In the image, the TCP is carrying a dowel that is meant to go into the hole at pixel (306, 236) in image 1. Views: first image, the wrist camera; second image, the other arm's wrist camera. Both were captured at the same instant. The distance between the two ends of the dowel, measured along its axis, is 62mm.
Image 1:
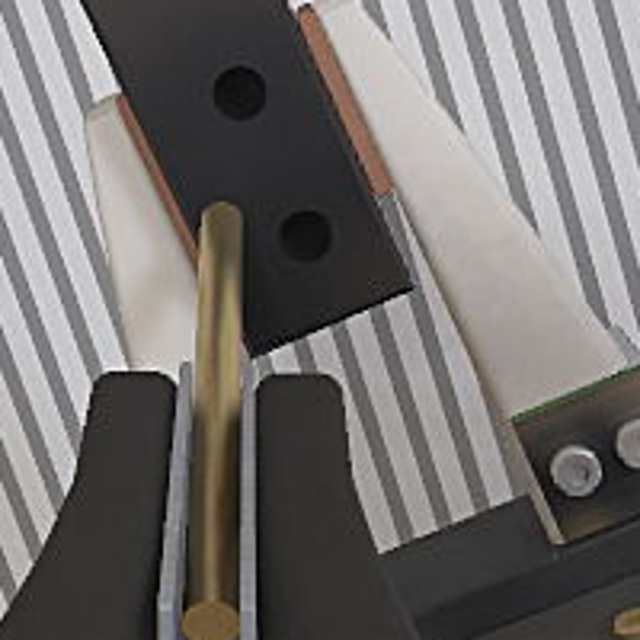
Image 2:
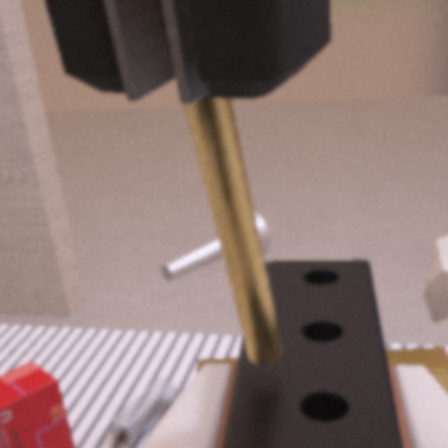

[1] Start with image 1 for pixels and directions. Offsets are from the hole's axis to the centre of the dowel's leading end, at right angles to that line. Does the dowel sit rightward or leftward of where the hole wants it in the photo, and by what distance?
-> Leftward, 9.2 mm
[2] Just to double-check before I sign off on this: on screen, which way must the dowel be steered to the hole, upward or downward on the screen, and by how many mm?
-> Downward, 2.6 mm
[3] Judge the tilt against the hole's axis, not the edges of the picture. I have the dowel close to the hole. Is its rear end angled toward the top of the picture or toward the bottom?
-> Bottom
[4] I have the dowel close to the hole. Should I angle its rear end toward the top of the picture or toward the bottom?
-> Top
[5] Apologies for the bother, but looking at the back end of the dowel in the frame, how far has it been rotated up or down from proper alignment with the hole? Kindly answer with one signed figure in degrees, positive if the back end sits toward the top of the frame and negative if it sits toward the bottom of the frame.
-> -15°
